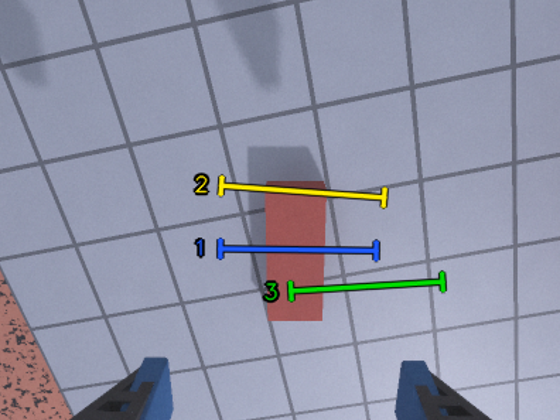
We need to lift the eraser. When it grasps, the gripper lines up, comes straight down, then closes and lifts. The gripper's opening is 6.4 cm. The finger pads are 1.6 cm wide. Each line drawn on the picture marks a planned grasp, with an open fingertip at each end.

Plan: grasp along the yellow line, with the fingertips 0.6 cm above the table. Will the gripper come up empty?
No.
